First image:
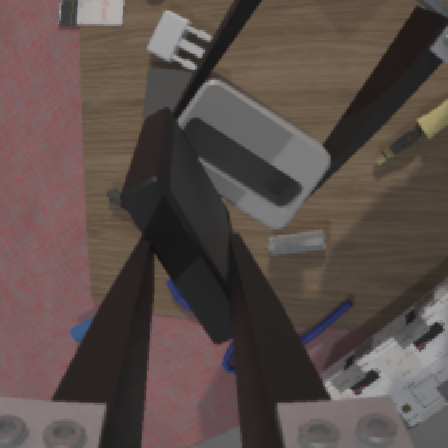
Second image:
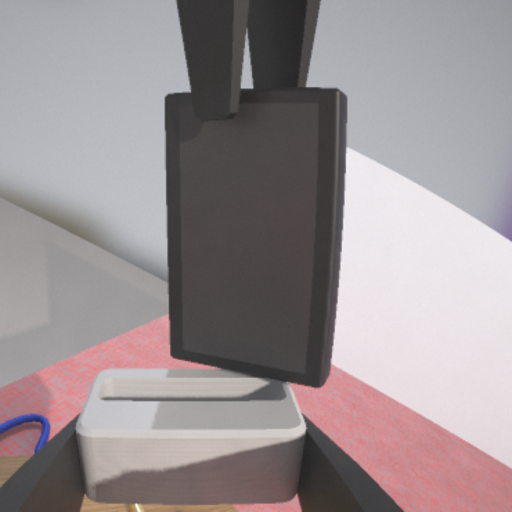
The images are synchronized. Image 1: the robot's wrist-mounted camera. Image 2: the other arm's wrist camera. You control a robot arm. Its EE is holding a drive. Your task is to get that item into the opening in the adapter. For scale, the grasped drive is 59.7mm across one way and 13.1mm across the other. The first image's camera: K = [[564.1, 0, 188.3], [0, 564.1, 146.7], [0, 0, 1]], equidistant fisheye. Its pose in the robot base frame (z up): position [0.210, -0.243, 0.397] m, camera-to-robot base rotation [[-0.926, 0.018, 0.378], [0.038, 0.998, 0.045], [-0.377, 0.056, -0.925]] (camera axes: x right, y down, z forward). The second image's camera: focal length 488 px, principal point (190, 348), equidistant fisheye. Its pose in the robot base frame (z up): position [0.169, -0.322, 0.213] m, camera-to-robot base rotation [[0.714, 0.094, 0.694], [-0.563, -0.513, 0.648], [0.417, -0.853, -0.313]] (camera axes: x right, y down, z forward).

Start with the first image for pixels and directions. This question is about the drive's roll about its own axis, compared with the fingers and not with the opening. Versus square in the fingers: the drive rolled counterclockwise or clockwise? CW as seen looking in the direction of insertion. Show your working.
Across its tip, its midline runs from (177, 173) to (198, 162)
Square in the fingers, that would run from (176, 168) to (199, 168)
So it's rolled about 29° counterclockwise
Answer: counterclockwise
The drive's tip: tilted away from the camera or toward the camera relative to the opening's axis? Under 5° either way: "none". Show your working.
If it were straight, the drive would be seen about 17° from end-on
It's seen about 18° from end-on
Its back end leans 18 - 17 = 1° away from the camera, so its tip points toward the camera
Answer: none
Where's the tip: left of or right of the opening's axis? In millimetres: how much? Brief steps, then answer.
Tip at (187, 168), opening at (240, 166)
Gap along the axis ≈ 1.9 mm
Pushed straight in, it lands at (187, 166)
Its miss has a component of 52.5 px left
Scale that way ≈ 2.18 px/mm
Offset = 52.5 / 2.18 = 24.1 mm
Answer: left, 24.1 mm
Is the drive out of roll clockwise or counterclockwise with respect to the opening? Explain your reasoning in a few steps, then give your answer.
Across its tip, its midline runs from (177, 173) to (198, 162)
Matched to the opening, that would run from (181, 177) to (194, 158)
So it's rolled about 28° clockwise
Answer: clockwise
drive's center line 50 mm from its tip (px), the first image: (188, 209)
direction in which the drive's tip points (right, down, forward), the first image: [0.00, -0.27, 0.96]
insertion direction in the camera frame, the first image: [0.00, -0.26, 0.96]
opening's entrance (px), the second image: (192, 389)
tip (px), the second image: (247, 367)
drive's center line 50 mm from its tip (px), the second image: (251, 230)
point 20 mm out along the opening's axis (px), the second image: (192, 334)
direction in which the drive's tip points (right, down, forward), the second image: [0.01, 0.92, 0.39]
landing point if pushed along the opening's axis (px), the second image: (247, 372)
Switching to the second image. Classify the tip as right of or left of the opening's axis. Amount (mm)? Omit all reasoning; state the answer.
right, 19.4 mm
